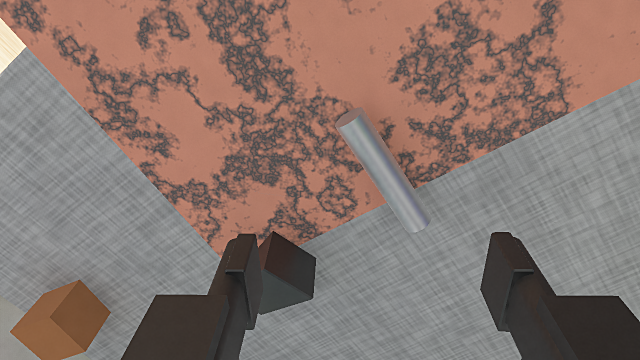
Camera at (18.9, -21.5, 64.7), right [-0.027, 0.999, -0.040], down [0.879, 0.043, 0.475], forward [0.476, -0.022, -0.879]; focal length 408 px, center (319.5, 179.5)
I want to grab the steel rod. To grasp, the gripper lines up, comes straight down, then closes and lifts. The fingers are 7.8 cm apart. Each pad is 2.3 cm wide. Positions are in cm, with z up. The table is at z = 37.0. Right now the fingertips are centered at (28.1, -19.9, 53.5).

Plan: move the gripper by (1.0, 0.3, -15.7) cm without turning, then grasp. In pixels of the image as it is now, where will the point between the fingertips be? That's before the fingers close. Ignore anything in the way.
(358, 126)

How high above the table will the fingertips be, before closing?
0.8 cm

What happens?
It's held firmly, and lifts cleanly.
